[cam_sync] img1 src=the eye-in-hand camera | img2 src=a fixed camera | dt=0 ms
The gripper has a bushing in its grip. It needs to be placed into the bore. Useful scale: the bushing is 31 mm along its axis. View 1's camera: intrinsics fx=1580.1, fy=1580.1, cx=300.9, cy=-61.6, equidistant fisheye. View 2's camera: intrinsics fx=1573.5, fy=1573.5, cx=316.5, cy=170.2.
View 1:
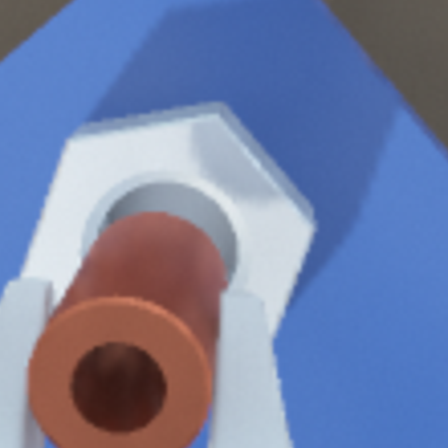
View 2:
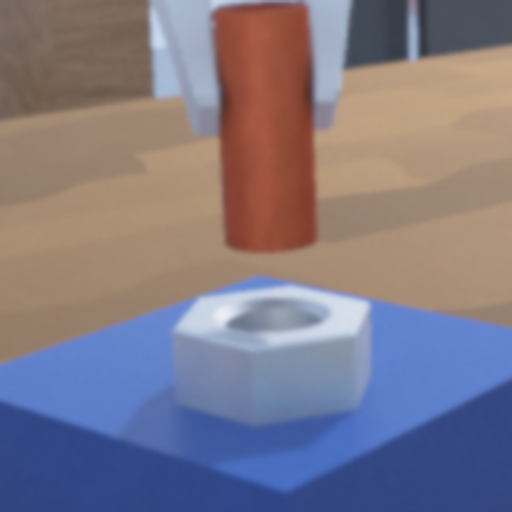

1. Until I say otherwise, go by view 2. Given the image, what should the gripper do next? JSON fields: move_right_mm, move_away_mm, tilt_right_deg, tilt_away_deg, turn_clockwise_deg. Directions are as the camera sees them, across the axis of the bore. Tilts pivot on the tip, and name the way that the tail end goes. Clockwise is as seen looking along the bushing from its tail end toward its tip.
{"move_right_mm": -0.1, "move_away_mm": -0.4, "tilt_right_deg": 1, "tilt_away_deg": 0, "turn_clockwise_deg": 0}

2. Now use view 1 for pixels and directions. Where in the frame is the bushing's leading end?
[154, 282]

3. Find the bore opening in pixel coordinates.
[165, 254]

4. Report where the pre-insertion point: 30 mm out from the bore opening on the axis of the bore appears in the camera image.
[132, 340]

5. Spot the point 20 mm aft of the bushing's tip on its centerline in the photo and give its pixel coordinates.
[133, 344]

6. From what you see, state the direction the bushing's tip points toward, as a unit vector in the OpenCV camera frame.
[-0.01, -0.01, 1.00]

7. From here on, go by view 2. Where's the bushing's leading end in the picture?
[271, 240]

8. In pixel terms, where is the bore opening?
[272, 314]

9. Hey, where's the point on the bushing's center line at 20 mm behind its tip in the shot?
[264, 90]

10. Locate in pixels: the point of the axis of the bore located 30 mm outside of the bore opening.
[265, 90]

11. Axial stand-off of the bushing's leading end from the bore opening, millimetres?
10.0 mm

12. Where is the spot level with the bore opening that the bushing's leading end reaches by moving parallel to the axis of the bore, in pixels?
[273, 313]

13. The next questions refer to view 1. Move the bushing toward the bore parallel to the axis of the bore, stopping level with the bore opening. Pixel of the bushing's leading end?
[163, 258]

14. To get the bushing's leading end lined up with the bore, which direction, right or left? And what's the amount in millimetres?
0.2 mm right
